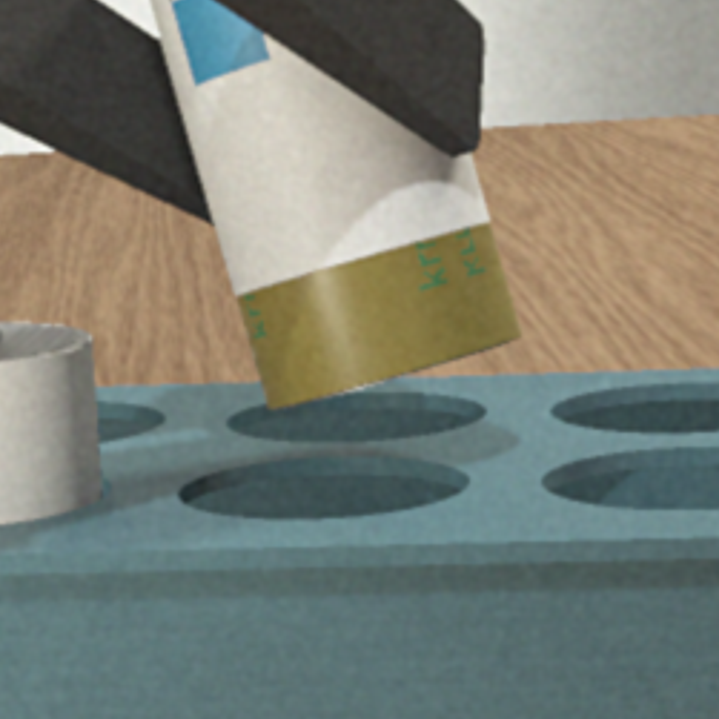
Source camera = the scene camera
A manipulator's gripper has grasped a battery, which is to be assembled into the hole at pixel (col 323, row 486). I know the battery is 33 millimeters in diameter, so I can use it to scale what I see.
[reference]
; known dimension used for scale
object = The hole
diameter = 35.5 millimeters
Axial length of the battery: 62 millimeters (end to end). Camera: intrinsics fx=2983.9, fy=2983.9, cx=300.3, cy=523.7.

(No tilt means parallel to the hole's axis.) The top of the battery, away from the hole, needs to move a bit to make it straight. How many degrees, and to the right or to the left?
13° to the right
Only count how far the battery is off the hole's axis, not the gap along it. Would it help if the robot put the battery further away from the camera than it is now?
No
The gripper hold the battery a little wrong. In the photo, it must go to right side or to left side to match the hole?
Left side
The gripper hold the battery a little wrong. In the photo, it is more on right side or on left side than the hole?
Right side
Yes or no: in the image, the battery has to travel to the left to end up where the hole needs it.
Yes
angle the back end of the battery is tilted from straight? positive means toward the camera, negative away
-9°
